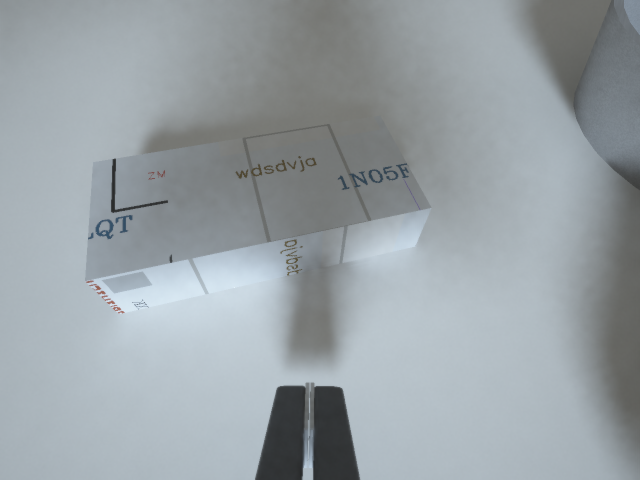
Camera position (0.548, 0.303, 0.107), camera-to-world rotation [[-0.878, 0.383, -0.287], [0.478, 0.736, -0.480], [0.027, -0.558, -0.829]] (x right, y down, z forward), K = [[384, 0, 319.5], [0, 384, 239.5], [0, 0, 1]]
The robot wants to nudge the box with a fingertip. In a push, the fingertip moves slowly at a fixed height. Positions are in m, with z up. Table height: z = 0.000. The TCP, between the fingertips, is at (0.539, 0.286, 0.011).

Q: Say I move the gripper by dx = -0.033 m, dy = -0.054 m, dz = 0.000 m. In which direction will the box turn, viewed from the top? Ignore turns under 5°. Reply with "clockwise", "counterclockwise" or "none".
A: counterclockwise

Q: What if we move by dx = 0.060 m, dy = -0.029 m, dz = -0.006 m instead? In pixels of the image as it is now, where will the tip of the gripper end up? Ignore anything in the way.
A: (34, 419)

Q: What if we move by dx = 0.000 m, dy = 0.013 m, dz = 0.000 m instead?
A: (336, 453)

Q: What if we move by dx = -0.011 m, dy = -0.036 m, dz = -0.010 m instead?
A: (286, 279)
